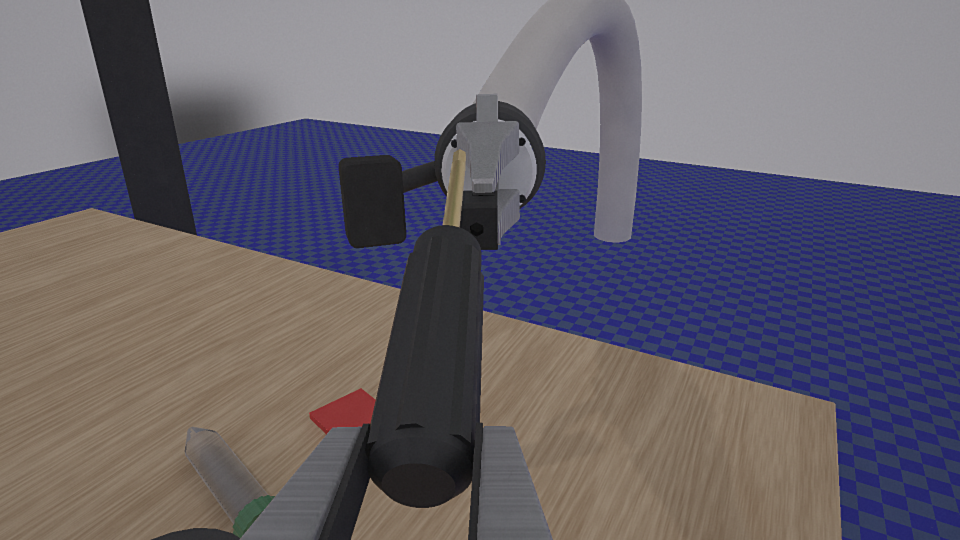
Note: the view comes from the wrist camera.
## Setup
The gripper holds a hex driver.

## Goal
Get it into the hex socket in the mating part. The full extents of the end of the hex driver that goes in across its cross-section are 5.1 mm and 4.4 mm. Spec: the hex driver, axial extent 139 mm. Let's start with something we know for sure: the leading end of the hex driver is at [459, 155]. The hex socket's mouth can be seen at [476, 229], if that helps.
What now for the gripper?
Tilt the hex driver's tail end 15° toward the top of the picture, pivoting on its leading end. Move the hex driver 6.2 mm right and 28.5 mm toward the bottom of the picture. Then guide it straight in.
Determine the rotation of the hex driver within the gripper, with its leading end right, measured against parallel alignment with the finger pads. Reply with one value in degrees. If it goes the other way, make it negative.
0
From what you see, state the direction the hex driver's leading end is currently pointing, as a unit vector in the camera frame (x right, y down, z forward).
[0.03, -0.58, 0.82]
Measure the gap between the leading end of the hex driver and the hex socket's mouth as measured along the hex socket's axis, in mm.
0.7
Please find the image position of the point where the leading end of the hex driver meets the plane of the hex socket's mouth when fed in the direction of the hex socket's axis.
[460, 154]
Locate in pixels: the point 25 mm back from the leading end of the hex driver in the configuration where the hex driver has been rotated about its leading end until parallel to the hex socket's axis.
[454, 166]
